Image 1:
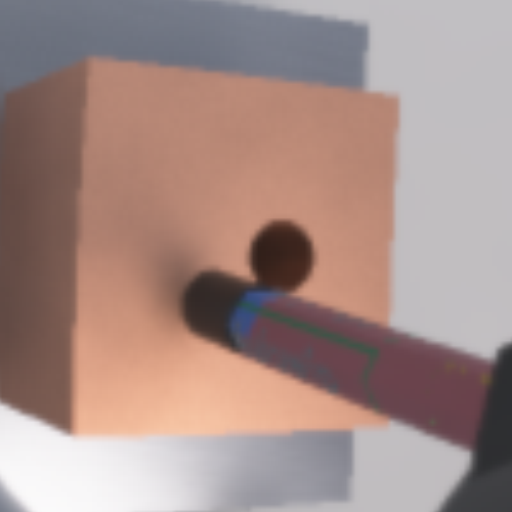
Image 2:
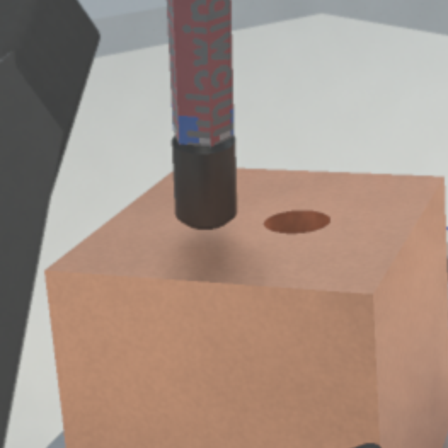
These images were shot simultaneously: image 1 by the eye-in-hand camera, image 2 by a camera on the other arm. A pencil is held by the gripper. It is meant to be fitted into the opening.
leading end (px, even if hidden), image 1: [207, 303]
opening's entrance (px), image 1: [282, 257]
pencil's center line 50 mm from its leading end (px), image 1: [449, 394]
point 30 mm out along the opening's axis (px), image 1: [396, 259]
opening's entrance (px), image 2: [297, 221]
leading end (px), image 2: [206, 217]
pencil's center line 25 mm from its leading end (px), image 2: [200, 58]
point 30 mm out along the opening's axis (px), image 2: [284, 22]
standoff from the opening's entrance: 2.3 mm
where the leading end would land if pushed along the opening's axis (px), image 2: [207, 232]
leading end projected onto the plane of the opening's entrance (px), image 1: [201, 302]
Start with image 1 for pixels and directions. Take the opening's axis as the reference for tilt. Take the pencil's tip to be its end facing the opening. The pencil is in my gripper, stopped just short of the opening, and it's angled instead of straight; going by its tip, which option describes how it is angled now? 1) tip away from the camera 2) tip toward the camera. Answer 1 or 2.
2
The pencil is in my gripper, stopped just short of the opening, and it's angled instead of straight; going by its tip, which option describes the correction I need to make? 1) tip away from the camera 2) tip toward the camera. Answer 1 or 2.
1
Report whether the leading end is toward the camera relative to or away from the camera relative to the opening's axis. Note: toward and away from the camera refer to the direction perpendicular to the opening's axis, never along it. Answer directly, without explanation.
toward
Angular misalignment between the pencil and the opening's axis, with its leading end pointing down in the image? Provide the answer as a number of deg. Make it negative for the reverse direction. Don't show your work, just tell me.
-7.9
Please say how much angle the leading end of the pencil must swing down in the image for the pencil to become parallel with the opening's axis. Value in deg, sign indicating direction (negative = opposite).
+7.9
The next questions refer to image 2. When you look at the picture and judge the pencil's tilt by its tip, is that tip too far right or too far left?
The tip is too far left.
